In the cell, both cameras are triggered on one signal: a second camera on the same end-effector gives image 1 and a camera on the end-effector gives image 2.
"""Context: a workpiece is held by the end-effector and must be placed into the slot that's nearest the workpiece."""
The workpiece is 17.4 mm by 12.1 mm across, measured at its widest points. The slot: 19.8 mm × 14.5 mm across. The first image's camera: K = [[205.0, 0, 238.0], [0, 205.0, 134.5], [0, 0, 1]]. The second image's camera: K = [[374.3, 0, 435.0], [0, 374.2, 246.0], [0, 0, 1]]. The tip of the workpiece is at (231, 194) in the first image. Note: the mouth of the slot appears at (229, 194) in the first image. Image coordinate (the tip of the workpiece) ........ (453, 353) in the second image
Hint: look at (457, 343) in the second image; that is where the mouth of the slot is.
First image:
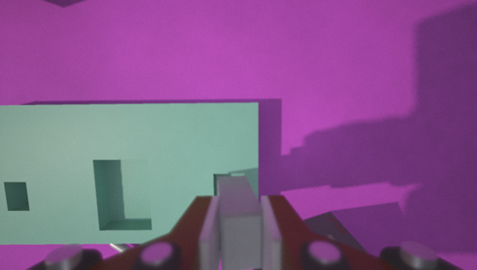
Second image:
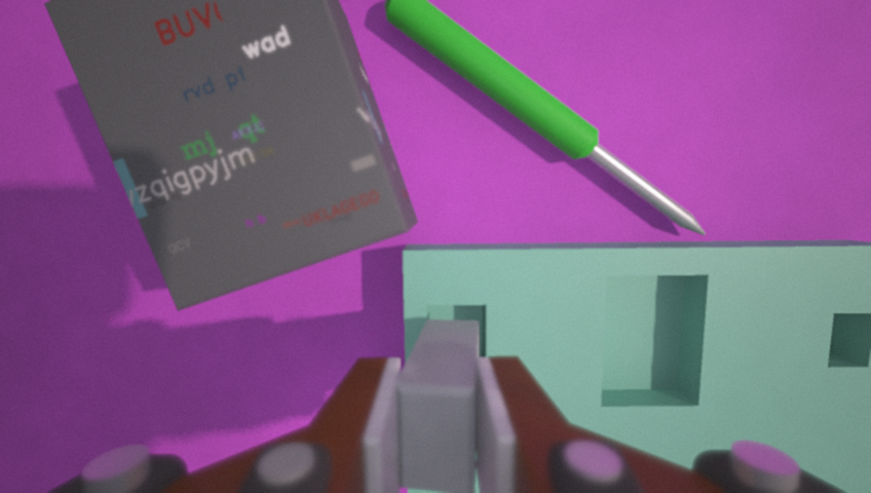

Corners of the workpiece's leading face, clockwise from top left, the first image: (219, 178), (243, 177), (243, 210), (220, 212)
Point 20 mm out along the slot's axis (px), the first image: (227, 217)
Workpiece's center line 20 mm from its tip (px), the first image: (237, 217)
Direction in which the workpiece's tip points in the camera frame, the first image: [-0.12, -0.11, 0.99]
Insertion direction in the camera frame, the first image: [0.00, -0.12, 0.99]
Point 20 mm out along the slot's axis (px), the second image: (462, 382)
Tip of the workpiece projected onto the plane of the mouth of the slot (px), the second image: (452, 348)
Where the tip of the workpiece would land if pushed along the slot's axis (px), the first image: (231, 192)
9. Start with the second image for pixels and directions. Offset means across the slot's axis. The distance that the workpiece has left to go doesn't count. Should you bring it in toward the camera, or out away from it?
In toward the camera
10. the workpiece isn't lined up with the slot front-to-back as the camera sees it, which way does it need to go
forward, toward the camera
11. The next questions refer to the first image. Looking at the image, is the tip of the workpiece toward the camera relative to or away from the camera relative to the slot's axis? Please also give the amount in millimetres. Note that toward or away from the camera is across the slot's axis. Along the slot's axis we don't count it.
Toward, 1.4 mm
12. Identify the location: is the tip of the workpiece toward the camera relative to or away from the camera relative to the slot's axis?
Toward
